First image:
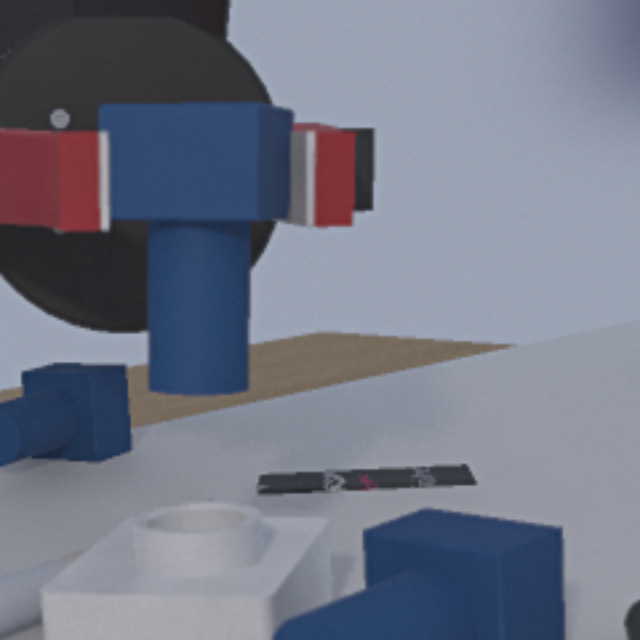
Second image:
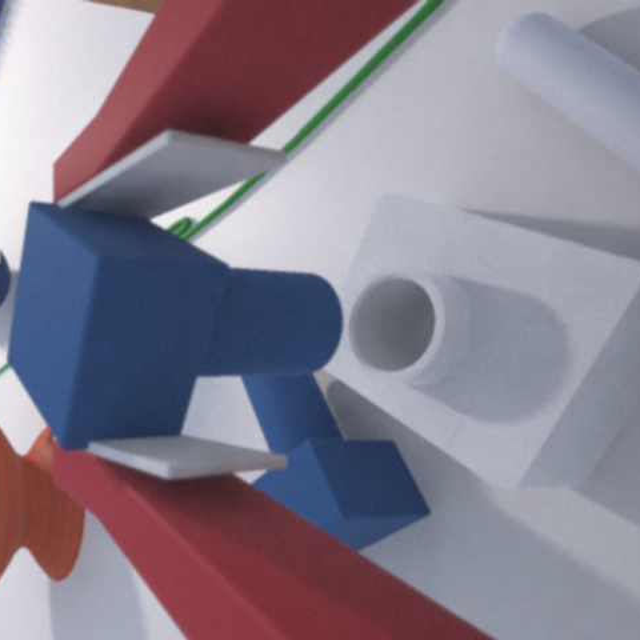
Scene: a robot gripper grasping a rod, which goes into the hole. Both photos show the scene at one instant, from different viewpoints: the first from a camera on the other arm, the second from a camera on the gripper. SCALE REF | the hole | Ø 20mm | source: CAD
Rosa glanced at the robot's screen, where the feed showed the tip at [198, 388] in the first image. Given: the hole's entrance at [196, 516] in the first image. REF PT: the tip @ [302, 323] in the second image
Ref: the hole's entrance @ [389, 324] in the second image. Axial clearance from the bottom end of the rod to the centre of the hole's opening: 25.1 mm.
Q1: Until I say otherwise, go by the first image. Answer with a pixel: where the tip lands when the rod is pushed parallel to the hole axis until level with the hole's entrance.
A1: [206, 514]
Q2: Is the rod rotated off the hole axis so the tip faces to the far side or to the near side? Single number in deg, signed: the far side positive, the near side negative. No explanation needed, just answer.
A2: -1
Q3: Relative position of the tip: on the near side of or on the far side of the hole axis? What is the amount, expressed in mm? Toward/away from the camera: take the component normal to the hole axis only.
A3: 1 mm to the far side
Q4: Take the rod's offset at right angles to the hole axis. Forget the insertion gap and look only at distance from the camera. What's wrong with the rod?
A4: Too far from the camera.
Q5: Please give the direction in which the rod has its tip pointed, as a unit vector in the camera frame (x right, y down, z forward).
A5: [0.00, 0.99, 0.16]
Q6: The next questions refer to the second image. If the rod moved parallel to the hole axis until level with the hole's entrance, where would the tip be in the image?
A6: [393, 334]
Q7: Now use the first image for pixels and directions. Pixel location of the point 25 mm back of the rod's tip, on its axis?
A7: [199, 258]
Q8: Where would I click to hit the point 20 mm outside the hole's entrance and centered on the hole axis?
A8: [190, 416]
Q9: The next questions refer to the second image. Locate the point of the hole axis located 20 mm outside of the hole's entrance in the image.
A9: [318, 315]
